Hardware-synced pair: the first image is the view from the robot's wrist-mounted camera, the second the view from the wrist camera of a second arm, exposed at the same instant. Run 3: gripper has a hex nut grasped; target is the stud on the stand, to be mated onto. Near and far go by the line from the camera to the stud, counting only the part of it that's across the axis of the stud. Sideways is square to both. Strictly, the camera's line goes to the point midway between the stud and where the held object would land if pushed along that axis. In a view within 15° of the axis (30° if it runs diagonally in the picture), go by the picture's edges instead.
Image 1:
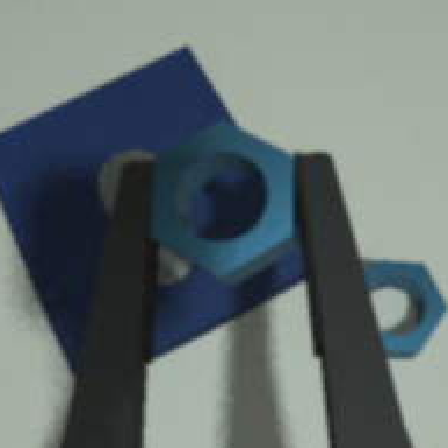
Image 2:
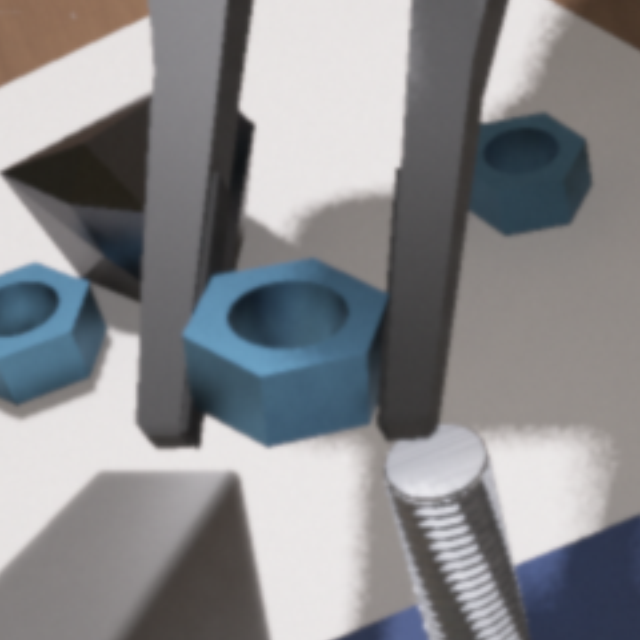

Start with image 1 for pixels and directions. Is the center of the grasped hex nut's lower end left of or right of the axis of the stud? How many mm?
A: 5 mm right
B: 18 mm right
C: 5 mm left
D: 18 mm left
B

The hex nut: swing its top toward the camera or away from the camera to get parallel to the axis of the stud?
away

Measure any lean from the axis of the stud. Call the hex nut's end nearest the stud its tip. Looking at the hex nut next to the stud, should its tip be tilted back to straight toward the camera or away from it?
Its tip should be tilted back toward the camera.

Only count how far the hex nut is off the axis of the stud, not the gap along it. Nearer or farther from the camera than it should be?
nearer

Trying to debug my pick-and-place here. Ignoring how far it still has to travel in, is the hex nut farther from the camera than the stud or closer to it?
Closer

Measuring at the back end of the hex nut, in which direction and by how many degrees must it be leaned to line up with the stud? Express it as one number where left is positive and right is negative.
-9°

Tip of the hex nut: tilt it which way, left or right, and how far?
9° to the left
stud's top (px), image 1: (133, 181)
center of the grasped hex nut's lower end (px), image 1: (233, 212)
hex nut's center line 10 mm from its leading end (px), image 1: (224, 200)
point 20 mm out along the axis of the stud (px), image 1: (117, 140)
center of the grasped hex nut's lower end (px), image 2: (294, 387)
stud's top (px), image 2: (435, 459)
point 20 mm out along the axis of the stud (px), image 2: (411, 364)
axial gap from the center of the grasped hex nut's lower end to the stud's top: 6 mm
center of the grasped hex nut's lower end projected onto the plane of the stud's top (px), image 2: (303, 415)
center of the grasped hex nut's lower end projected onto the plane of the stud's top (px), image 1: (234, 223)
